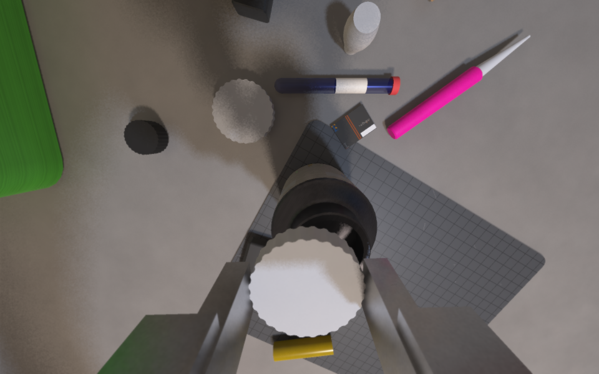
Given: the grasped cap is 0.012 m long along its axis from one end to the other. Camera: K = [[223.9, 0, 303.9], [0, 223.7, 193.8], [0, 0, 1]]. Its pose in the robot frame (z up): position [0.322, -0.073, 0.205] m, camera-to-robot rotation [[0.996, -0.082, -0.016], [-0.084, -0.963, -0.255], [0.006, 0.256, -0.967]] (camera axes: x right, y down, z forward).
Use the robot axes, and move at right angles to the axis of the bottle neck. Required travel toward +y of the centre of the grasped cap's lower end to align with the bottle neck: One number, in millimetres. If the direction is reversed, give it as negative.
5.3

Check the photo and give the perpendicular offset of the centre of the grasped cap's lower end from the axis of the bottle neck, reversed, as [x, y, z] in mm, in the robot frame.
[11.8, 5.3, 0.0]

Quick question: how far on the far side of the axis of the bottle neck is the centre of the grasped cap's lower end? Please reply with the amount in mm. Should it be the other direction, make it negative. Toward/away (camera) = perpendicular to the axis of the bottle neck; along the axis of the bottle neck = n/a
4.8

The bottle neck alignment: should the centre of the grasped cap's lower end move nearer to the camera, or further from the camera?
nearer

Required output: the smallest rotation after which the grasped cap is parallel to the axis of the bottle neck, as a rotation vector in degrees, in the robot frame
[-2, 0, 0]

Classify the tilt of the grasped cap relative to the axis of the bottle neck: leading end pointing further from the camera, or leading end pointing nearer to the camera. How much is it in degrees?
1.5° nearer

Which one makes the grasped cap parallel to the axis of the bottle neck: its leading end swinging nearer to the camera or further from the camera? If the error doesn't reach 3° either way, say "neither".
neither

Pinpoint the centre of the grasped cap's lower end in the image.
(306,273)

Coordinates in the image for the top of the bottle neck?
(328,252)

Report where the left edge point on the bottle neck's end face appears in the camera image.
(288,257)

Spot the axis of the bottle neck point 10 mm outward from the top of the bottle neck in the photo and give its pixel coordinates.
(331,263)

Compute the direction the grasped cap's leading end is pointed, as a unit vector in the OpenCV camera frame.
[-0.01, -0.28, 0.96]

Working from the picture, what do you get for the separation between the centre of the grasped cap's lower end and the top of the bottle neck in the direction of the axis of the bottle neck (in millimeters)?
8.6

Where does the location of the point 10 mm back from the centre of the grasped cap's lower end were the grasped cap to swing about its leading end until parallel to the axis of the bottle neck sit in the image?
(307,287)

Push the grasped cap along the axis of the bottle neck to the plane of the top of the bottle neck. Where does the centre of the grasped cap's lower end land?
(306,263)
